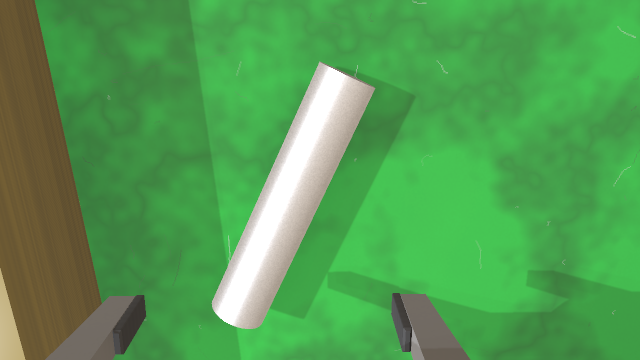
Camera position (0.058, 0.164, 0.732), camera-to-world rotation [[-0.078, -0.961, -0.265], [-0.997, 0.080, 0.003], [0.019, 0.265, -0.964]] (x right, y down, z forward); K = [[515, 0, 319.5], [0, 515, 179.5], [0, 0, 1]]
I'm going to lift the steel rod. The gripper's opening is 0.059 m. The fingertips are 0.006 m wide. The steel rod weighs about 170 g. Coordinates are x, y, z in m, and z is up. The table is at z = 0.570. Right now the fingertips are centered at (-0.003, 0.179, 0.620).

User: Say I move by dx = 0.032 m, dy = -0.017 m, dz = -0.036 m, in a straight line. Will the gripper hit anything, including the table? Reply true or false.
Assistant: false

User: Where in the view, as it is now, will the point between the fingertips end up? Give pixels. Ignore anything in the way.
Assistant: (324, 139)

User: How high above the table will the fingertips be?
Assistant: 0.014 m
